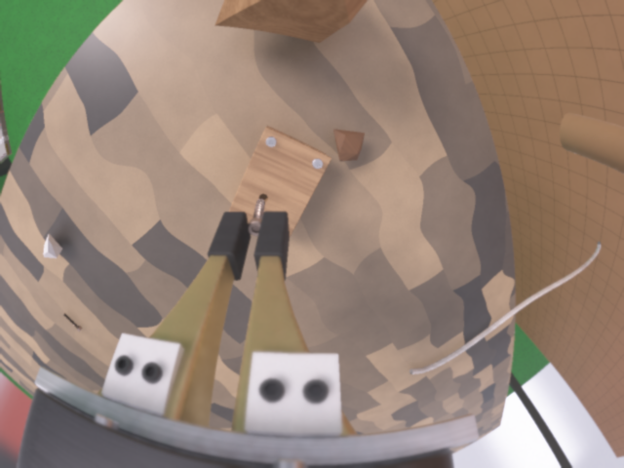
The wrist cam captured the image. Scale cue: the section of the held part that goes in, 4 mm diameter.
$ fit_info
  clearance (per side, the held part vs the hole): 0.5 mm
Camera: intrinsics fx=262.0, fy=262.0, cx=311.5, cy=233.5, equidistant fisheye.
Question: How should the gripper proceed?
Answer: Tilt the held part's tail end 5.0° toward the viewer, pivoting on its leading end. Move the held part 1.0 mm to the right and 4.6 mm away from the viewer. Then guide it straight in.
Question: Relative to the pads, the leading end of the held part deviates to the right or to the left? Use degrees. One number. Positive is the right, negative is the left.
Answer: -5.7
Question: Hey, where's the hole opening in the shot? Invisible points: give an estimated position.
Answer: (263, 198)
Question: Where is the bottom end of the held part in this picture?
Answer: (260, 202)
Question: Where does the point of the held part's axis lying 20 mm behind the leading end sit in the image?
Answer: (256, 224)
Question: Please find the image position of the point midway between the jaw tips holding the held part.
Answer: (257, 225)
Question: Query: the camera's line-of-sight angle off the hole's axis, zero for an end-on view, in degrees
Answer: 18.3°
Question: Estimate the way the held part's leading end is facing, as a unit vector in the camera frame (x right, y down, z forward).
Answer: [-0.10, -0.51, 0.85]
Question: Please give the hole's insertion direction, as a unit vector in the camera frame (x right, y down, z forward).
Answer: [-0.13, -0.44, 0.89]
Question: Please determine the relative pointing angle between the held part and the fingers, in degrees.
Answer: 11.7°
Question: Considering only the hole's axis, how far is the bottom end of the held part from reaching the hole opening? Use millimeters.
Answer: 20.2 mm
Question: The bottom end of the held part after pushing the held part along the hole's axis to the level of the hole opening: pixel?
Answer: (262, 189)
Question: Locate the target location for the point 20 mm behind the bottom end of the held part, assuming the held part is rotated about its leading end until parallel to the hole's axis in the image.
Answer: (258, 220)
